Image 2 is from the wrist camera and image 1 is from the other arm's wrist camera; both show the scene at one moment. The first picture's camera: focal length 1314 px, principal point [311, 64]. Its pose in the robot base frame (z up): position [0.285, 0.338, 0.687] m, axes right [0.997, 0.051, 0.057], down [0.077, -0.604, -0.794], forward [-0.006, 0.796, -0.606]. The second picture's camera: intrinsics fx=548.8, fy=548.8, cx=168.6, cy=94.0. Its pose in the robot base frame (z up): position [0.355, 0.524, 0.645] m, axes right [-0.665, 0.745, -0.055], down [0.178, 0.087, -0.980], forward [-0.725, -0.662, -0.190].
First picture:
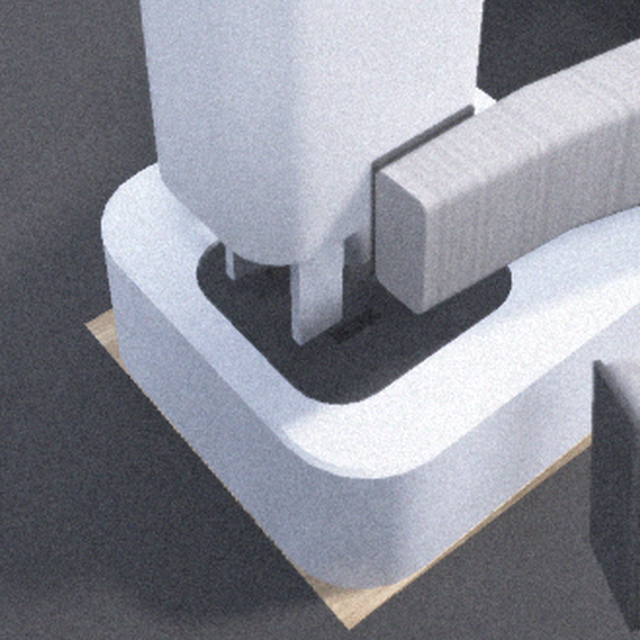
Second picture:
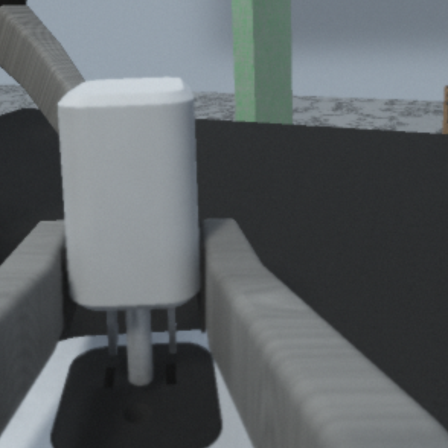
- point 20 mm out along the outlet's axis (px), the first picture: [357, 157]
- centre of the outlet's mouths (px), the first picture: [353, 273]
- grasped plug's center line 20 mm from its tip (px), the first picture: [315, 157]
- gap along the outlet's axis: 2.8 mm
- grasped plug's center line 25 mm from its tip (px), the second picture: [136, 244]
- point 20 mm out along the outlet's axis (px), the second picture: [132, 295]
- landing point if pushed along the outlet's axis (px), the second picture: [143, 374]
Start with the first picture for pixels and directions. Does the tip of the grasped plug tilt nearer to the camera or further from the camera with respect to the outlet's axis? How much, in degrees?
nearer, 1°
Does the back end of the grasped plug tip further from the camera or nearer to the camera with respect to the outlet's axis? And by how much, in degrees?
further, 1°
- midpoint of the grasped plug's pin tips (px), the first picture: [316, 277]
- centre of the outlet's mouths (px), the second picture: [139, 392]
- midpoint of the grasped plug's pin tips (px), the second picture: [142, 361]
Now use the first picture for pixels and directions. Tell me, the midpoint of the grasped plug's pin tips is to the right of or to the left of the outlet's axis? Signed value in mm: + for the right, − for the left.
-4.5
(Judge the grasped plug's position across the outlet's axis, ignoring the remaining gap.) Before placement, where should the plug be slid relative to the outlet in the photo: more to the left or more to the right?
It should be slid more to the right.
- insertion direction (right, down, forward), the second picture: [0.06, 0.99, 0.12]
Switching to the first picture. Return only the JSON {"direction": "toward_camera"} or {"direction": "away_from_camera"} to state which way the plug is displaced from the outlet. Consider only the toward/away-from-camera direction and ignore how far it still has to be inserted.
{"direction": "toward_camera"}
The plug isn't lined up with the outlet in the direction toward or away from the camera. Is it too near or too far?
Too near
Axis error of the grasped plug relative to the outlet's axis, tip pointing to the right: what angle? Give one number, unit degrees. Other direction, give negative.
1
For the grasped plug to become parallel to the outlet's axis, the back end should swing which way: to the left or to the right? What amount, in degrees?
right, 1°
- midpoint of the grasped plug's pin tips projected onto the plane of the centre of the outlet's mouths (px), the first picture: [316, 292]
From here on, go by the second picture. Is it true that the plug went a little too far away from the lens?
Yes
